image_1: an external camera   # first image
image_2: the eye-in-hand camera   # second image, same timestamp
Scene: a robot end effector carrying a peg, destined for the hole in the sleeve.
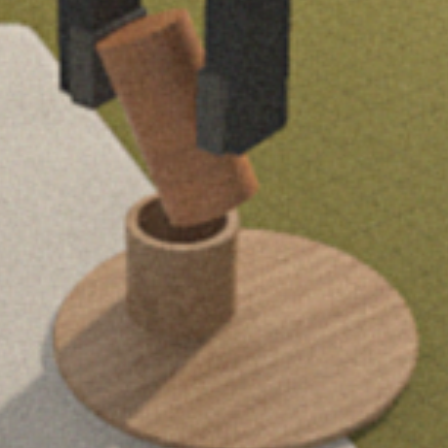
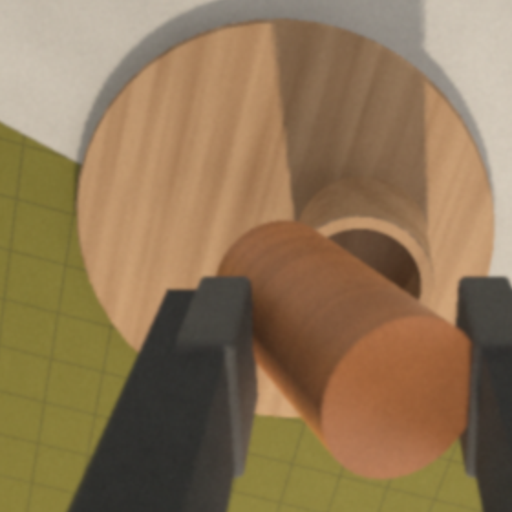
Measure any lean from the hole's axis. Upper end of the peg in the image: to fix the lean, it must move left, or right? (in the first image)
right
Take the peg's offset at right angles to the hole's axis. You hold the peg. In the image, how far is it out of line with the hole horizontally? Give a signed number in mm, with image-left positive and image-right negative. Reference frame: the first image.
-7.8 mm
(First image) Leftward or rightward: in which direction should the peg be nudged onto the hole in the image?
Leftward
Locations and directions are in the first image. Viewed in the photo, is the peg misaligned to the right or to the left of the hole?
Right
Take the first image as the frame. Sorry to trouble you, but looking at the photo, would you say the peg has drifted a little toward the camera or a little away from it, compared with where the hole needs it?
toward
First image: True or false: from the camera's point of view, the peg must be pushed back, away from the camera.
True
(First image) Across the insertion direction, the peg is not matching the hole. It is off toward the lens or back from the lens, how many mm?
Toward the lens, 12.9 mm.
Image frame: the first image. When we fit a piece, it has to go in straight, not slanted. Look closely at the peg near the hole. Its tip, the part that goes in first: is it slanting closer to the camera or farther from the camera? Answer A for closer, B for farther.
A
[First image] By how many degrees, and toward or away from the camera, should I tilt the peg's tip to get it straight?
15 degrees, away from the camera.
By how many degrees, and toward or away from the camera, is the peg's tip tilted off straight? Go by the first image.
15 degrees, toward the camera.
